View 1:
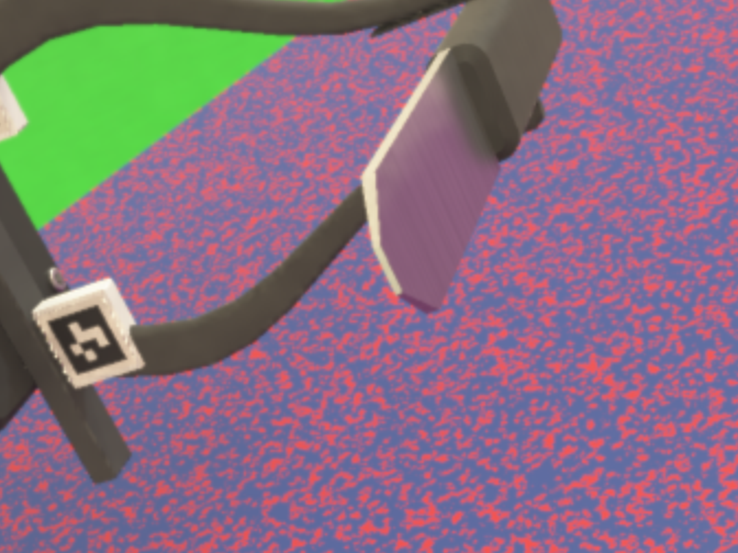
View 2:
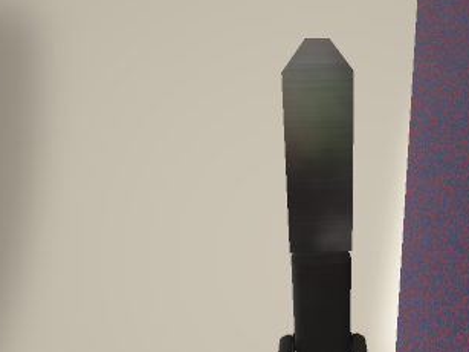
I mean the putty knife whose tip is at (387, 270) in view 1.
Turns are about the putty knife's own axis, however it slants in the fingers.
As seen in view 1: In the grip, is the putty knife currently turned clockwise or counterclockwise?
Counterclockwise
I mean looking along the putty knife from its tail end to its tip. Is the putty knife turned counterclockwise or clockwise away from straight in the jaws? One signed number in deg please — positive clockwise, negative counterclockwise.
3
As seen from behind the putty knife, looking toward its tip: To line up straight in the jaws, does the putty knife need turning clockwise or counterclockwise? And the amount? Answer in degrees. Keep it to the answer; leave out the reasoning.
Counterclockwise, 3°
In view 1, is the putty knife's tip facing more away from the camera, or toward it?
Toward
